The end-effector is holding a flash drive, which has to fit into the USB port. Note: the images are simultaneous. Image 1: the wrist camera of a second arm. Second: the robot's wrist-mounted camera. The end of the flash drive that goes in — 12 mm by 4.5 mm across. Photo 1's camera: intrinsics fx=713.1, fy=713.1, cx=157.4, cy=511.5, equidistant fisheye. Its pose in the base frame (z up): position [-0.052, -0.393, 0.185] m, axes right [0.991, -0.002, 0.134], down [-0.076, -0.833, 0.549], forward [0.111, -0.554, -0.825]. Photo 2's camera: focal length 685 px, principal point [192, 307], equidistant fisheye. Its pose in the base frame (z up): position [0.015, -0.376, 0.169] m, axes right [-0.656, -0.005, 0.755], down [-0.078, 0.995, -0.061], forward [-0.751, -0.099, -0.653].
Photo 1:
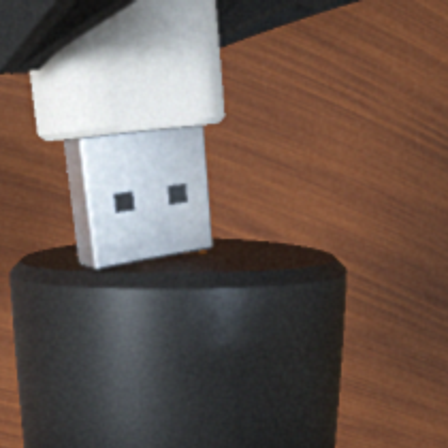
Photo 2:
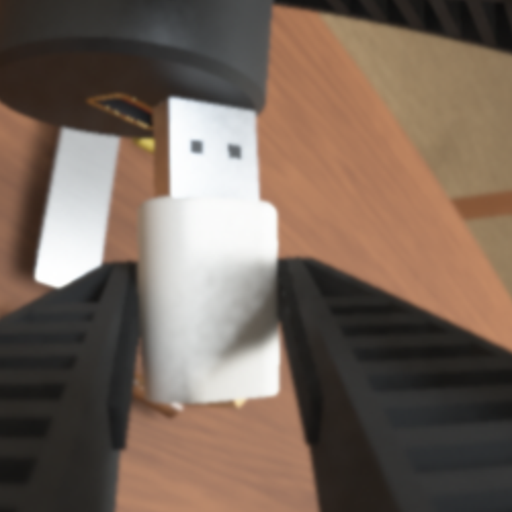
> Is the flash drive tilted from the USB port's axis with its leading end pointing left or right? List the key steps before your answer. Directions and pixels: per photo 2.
Leading end at [204, 108]
30 mm back along its center line: [211, 357]
If it were straight, that would be at [181, 356]
The difference has a component of 29.5 px right
At about 8.52 px/mm, that's 29.5 / 8.52 = 3.5 mm
Its tail end leans asin(3.5 / 30) = 7° that way, so its leading end points left
=> left

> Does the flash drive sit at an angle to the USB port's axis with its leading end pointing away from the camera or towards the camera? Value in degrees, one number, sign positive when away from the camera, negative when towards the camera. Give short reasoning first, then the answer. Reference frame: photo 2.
If it were straight, the flash drive would be seen about 72° from end-on
It's seen about 73° from end-on
Its tail end leans 73 - 72 = 1° away from the camera, so its leading end points towards the camera
=> -1

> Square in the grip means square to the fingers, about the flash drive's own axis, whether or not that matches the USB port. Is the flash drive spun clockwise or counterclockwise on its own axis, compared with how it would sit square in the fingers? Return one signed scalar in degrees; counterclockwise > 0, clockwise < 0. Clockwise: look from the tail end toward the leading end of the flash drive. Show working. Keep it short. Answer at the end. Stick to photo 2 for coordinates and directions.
Across its leading end, its midline runs from [160, 101] to [245, 114]
Square in the fingers, that would run from [154, 109] to [253, 107]
So it's rolled about 31° clockwise
=> -31

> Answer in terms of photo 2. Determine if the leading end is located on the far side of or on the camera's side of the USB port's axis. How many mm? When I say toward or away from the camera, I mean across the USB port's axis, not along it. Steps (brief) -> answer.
Photo 2: leading end at [204, 108], USB port at [136, 112]
Photo 1: leading end at [146, 255], USB port at [141, 251]
Let g be the gap along the axis, d the offset away from photo 2's camera, and s the offset to the right in photo 2
s ≈ 8.5 mm
In photo 2 it looks -1.5 mm out along the axis: 0.96 g + 0.29 d - 0.01 s = -1.5
In photo 1 it looks 0.4 mm across the axis (right is positive): -0.78 d - 0.62 s = 0.4
Solving: g = 0.7 mm, d = -7.3 mm
=> camera's side, 7.3 mm

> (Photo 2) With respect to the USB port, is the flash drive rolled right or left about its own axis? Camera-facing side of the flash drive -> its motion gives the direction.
left

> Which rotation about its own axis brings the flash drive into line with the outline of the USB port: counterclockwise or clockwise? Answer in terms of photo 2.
clockwise
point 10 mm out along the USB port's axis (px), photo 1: [139, 161]
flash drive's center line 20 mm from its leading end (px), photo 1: [125, 44]
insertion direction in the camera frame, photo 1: [0.02, 0.89, 0.46]
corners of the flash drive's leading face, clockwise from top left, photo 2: [151, 106], [169, 96], [255, 110], [235, 119]
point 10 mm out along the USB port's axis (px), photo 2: [128, 186]
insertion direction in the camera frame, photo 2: [0.09, -1.00, 0.02]
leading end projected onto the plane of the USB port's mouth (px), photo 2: [205, 101]
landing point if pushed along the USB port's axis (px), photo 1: [146, 264]

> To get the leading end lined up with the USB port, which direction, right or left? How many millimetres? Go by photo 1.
left, 0.5 mm
